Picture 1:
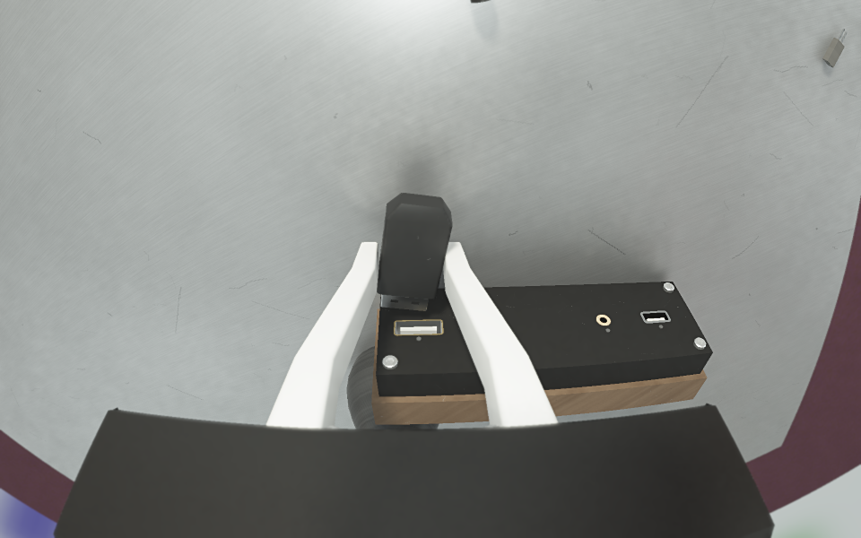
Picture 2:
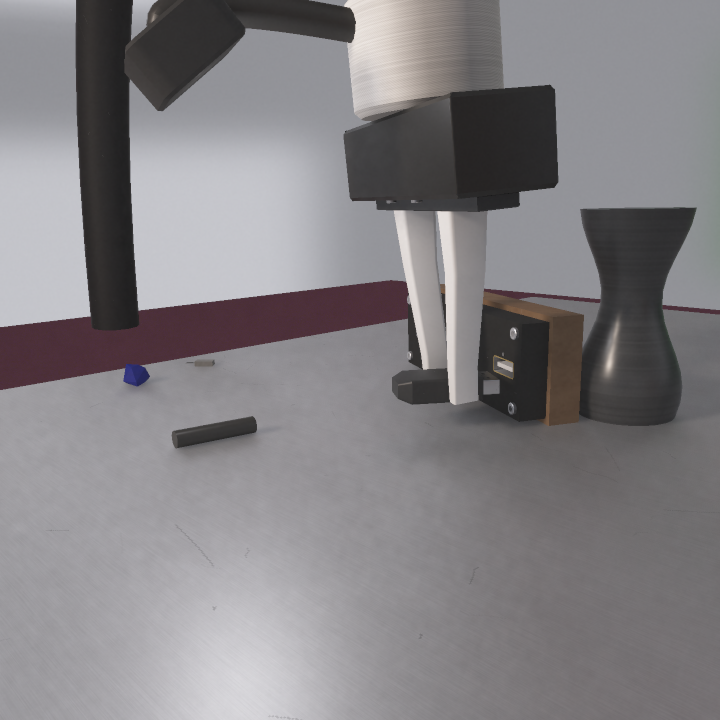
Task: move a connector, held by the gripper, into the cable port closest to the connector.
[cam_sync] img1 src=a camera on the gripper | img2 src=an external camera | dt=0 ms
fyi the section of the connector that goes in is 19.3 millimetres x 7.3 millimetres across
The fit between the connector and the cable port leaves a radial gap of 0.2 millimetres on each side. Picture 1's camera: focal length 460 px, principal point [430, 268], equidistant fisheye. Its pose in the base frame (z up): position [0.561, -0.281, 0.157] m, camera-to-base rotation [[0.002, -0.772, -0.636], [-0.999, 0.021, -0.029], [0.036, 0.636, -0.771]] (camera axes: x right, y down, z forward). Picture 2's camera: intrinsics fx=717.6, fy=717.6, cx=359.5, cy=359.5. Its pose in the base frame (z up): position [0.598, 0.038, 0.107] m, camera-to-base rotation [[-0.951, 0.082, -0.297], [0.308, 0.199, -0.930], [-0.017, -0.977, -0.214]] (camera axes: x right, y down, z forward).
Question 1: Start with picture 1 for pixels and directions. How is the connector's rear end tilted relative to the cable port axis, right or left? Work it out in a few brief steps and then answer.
Tip at [403, 303]
50 mm back along its center line: [421, 201]
If it were straight, that would be at [398, 200]
The difference has a component of 22.6 px right
At about 2.83 px/mm, that's 22.6 / 2.83 = 8.0 mm
Its rear end leans asin(8.0 / 50) = 9° that way, so its tip points left
Answer: Right

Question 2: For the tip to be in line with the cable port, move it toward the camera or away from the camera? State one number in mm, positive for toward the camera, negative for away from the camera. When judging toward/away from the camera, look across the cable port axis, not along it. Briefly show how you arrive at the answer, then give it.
Picture 1: tip at [403, 303], cable port at [418, 327]
Picture 2: tip at [493, 382], cable port at [503, 366]
Let g be the gap along the axis, d the offset away from picture 1's camera, and s the offset to the right in picture 1
s ≈ -5.9 mm
In picture 1 it looks 10.2 mm out along the axis: 0.68 g + 0.73 d + 0.02 s = 10.2
In picture 2 it looks 7.2 mm across the axis (down is positive): 0.97 d - 0.23 s = 7.2
Solving: g = 8.7 mm, d = 6.0 mm
Answer: +6.0
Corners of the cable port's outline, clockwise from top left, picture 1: [395, 321], [441, 320], [442, 333], [395, 334]
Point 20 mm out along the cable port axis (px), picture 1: [417, 292]
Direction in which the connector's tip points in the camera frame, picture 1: [-0.16, 0.77, 0.62]
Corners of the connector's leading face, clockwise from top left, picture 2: [487, 370], [500, 379], [499, 394], [487, 384]
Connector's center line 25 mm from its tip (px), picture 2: [445, 385]
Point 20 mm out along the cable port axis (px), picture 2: [468, 370]
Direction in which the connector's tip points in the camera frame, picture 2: [0.99, -0.05, 0.14]
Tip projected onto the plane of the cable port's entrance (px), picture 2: [508, 380]
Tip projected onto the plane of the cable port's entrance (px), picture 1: [404, 317]

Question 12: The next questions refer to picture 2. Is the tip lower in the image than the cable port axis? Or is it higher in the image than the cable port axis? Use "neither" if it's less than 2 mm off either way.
Lower

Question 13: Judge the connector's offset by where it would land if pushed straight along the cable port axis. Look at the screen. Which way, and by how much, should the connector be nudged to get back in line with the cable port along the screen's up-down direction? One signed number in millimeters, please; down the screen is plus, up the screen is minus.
-7.2 mm
